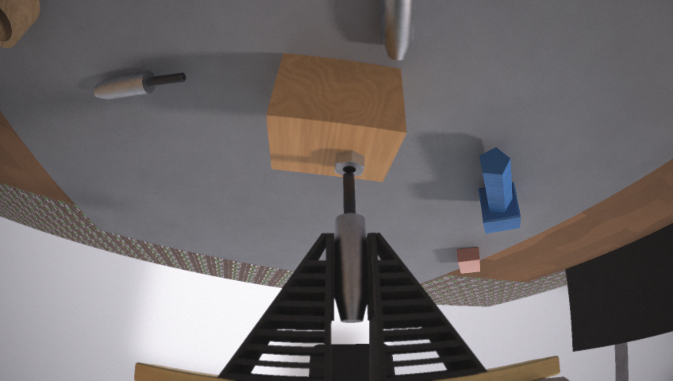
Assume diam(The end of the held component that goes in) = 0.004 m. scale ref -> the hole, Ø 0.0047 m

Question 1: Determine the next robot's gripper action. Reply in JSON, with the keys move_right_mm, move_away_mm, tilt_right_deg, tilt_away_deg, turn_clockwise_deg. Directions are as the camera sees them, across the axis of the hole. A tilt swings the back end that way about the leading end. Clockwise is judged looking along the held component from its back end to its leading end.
{"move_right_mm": 0.2, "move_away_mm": -2.5, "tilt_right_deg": -4, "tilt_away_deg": 3, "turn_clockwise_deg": 0}

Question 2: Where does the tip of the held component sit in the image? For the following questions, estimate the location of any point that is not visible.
(348, 173)

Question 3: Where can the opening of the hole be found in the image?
(349, 169)

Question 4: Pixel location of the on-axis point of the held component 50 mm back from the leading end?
(351, 320)

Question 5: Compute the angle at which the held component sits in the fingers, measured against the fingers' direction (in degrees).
0 deg

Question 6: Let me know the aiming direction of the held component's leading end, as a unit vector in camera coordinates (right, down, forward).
[0.00, -0.86, 0.51]

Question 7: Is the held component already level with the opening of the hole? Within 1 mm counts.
Yes

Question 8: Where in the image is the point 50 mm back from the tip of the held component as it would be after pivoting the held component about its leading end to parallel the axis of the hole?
(339, 321)

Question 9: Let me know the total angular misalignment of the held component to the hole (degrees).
5 deg
